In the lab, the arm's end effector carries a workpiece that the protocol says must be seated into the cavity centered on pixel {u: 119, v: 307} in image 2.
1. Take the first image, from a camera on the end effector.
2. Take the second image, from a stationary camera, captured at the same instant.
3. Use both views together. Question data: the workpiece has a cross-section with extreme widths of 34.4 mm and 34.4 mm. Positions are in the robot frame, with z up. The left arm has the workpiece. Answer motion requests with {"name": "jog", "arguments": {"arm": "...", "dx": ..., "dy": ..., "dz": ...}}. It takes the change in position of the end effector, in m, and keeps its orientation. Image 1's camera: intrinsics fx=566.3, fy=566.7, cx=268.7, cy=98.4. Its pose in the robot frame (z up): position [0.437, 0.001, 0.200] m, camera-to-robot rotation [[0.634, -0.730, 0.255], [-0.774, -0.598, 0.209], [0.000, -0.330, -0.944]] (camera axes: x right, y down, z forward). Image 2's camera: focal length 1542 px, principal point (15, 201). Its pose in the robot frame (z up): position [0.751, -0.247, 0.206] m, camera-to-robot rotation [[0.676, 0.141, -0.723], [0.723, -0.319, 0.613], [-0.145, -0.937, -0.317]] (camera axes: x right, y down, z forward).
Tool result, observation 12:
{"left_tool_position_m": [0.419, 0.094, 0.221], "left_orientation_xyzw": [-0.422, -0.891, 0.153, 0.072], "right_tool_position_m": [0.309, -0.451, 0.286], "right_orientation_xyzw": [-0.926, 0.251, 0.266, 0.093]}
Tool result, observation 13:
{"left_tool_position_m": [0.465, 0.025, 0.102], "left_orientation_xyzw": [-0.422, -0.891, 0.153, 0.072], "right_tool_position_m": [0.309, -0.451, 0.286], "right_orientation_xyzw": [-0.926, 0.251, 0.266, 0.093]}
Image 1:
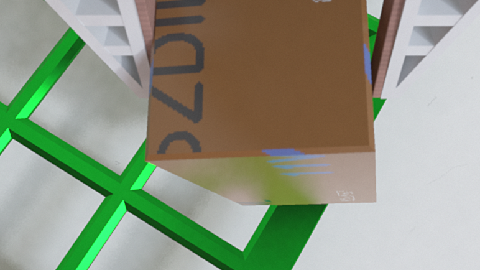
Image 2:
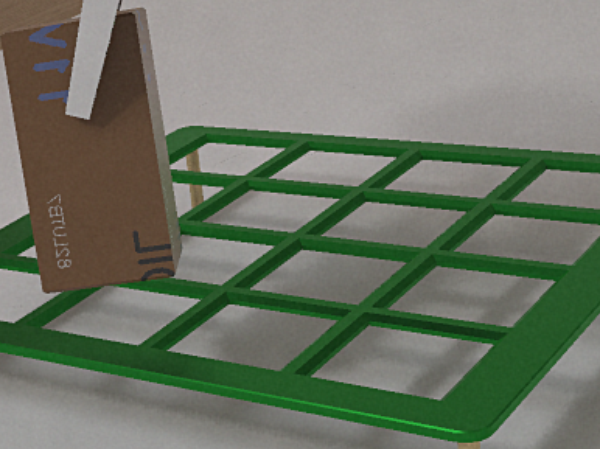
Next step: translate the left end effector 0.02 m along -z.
{"name": "jog", "arguments": {"arm": "left", "dx": 0.000, "dy": 0.000, "dz": -0.020}}

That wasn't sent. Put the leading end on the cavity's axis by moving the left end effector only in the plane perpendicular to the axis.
{"name": "jog", "arguments": {"arm": "left", "dx": -0.017, "dy": 0.017, "dz": 0.000}}
